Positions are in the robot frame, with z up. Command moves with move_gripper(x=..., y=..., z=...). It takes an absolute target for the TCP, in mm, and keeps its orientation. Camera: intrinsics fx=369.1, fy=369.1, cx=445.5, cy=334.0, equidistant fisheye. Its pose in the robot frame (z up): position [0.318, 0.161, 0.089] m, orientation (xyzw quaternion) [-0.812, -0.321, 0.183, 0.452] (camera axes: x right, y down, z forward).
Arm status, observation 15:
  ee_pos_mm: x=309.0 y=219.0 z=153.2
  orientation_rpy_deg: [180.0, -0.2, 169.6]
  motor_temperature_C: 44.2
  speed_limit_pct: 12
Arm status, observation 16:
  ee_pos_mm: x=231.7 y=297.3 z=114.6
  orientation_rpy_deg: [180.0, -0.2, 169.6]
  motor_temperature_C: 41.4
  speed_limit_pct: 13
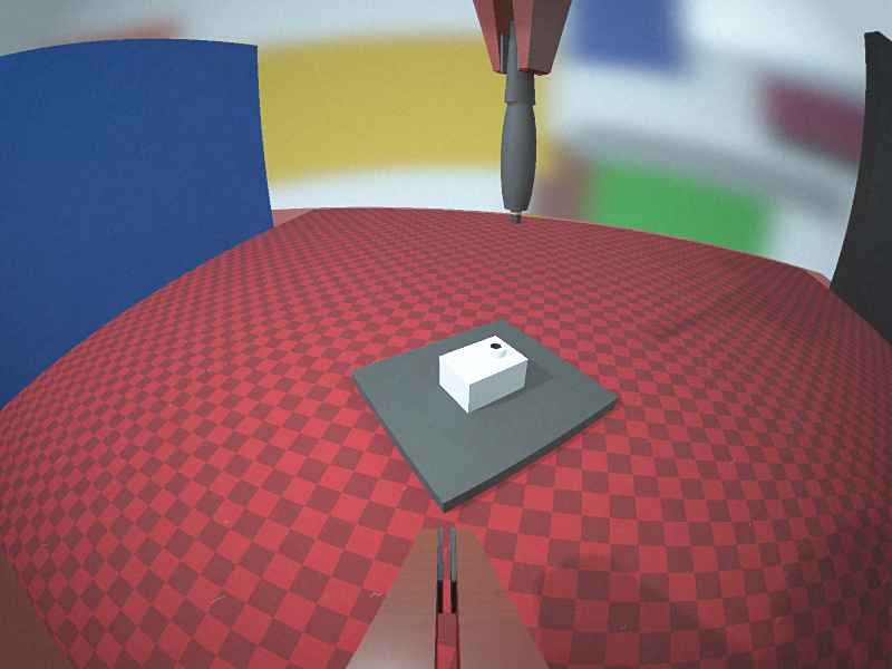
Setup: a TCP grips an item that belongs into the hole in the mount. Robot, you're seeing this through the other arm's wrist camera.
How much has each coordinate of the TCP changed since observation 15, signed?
x=-77.3 y=78.3 z=-38.6
